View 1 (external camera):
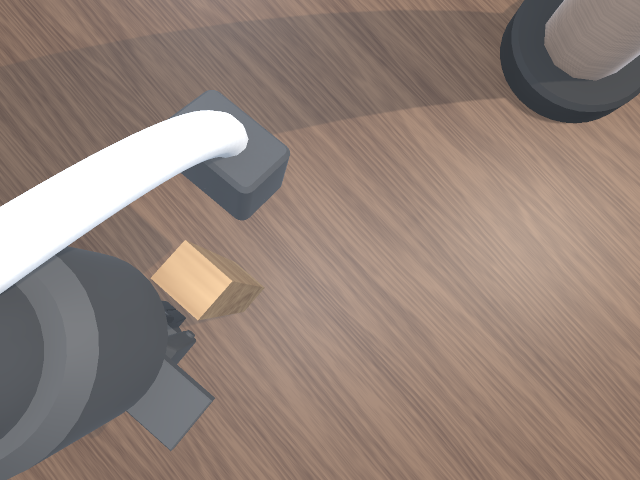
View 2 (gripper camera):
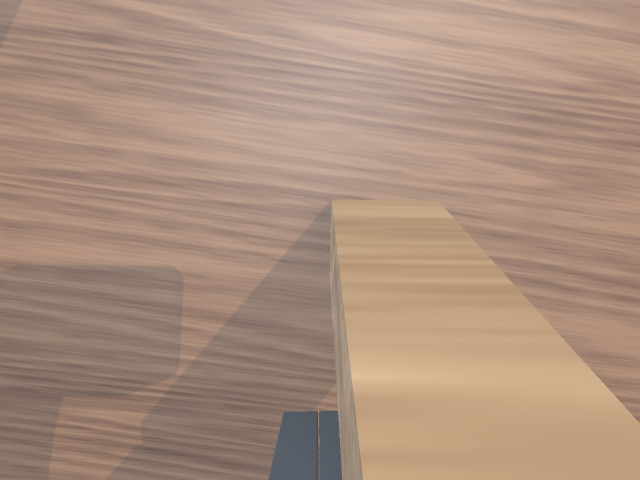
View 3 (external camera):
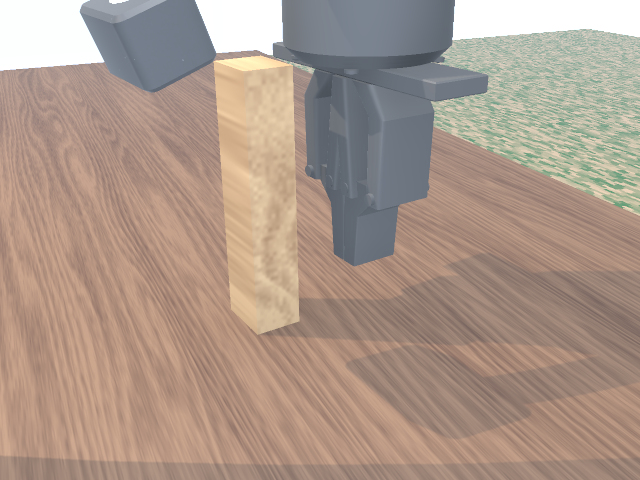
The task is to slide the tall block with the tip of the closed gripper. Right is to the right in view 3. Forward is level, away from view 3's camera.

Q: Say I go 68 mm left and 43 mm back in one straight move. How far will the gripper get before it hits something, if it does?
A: About 9 mm
